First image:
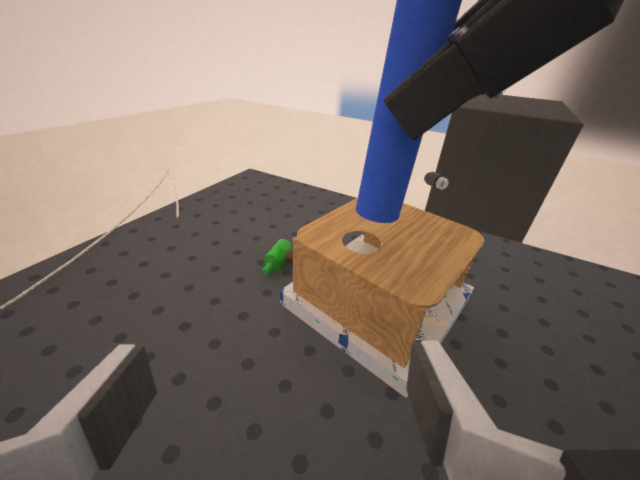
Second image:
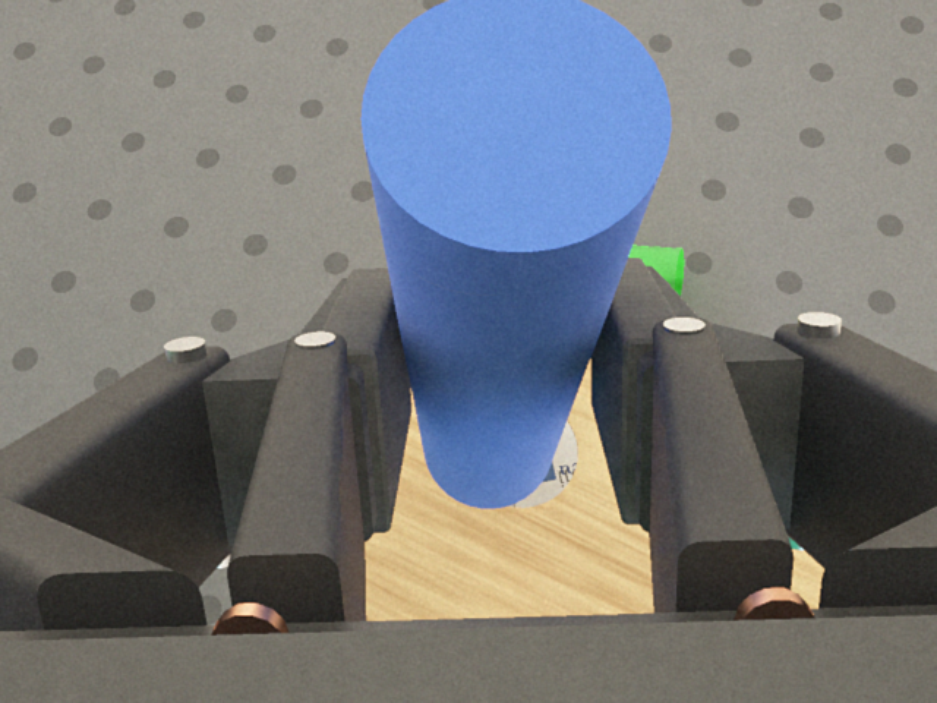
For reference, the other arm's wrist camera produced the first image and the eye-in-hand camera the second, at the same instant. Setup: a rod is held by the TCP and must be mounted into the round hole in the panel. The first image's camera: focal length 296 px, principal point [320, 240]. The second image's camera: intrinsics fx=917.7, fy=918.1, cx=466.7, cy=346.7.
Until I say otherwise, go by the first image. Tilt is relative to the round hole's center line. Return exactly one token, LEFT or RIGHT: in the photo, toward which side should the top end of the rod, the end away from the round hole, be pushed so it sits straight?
LEFT

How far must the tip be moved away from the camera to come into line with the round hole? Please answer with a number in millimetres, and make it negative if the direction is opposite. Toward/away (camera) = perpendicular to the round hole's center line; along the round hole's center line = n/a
7.4

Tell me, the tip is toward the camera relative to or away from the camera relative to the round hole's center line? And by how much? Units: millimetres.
toward, 7.4 mm

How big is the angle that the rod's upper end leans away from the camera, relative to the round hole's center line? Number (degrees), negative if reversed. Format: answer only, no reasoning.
2

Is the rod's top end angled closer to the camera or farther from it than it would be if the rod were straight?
It's angled farther from the camera.

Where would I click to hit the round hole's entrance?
[361, 240]

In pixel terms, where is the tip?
[377, 212]

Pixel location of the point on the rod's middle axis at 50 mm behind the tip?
[396, 132]

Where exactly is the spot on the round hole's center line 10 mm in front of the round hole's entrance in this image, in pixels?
[363, 228]

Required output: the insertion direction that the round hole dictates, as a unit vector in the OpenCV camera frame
[-0.05, 0.83, 0.56]

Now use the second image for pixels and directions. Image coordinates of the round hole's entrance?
[520, 449]

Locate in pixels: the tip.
[488, 443]

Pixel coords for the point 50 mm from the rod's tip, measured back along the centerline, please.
[494, 368]

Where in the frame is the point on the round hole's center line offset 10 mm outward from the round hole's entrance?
[520, 437]

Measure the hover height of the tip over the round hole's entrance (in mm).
28.3 mm

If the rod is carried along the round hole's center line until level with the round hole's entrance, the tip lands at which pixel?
[491, 478]

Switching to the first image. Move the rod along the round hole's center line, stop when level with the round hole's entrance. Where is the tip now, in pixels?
[370, 247]

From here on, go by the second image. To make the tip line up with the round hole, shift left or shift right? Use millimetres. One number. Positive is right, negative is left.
7.3

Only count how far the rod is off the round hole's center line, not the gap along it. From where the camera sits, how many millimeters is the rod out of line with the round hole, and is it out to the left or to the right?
7.3 mm, to the left

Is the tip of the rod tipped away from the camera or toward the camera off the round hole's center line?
away

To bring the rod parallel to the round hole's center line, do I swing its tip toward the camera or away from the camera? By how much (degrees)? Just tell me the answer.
toward, 3°
